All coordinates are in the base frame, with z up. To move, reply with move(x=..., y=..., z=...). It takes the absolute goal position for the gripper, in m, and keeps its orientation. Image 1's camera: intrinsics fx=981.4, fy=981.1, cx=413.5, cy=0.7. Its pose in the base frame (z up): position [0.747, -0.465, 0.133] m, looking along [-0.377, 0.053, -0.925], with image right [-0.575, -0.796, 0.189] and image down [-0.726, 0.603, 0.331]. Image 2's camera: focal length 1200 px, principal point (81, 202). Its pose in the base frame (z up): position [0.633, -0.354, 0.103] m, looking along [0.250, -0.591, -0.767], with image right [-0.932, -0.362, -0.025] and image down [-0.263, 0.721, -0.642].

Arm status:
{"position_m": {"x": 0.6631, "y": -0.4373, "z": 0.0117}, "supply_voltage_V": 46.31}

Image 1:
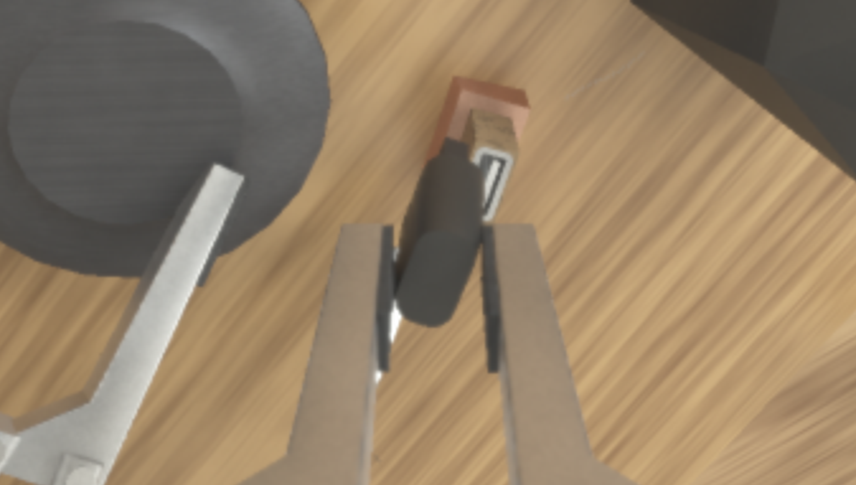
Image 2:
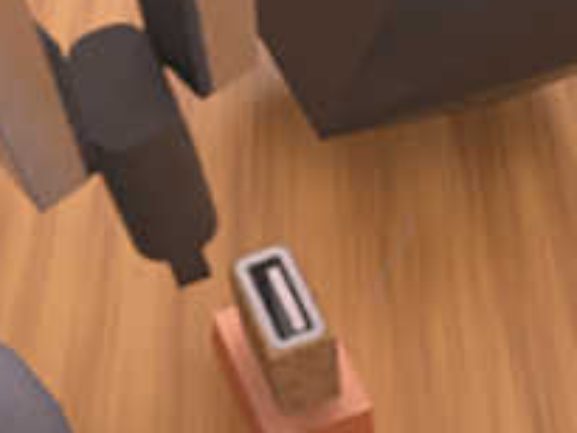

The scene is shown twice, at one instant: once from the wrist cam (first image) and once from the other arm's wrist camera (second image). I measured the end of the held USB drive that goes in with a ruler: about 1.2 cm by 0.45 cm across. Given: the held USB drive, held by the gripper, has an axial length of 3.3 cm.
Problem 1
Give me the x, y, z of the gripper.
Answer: {"x": 0.6631, "y": -0.4373, "z": 0.0117}
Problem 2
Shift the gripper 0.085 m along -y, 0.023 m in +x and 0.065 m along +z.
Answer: move(x=0.6861, y=-0.5223, z=0.0767)
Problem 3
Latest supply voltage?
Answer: 46.31 V
